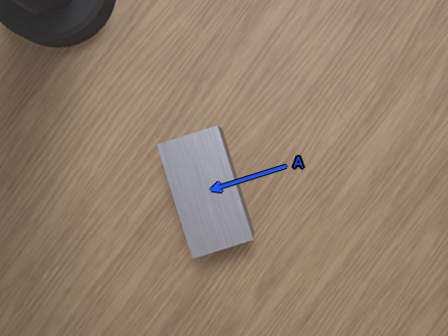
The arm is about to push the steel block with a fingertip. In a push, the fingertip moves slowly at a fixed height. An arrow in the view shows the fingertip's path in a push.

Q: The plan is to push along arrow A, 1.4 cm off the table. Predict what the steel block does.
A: It slides along with almost no turn.
